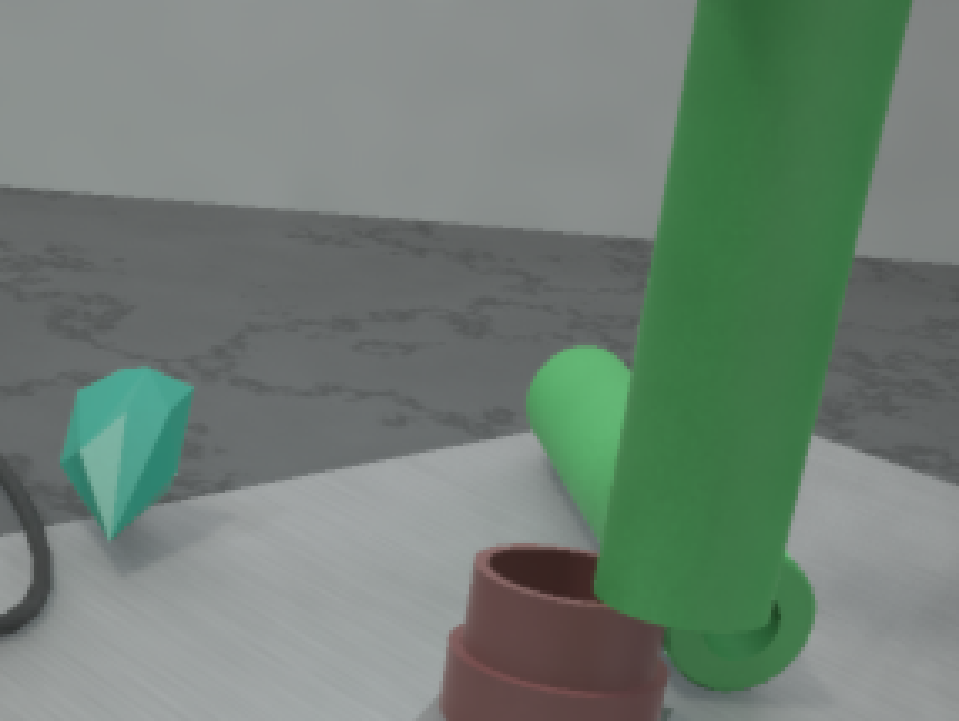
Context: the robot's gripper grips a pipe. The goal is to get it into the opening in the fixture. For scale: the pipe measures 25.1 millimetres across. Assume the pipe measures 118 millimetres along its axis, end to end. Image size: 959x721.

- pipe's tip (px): (680, 602)
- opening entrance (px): (573, 574)
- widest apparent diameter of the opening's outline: 174 px
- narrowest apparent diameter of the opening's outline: 48 px
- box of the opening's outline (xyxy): [488, 547, 659, 603]
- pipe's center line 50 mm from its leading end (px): (757, 227)
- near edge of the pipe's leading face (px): (678, 628)
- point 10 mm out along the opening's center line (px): (585, 507)
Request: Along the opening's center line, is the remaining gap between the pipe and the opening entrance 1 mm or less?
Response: yes
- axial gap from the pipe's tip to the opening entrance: 0 mm
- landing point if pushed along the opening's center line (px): (680, 604)
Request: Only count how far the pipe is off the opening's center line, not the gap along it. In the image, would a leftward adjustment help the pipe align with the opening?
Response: Yes
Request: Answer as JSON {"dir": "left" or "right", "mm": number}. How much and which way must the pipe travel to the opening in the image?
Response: {"dir": "left", "mm": 16}
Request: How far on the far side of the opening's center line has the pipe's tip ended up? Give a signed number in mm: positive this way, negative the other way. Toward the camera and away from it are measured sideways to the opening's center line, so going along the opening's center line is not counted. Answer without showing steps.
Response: -5
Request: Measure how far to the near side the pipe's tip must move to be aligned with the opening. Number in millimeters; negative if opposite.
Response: -5
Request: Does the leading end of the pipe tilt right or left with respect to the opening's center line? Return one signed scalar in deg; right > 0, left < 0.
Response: 1
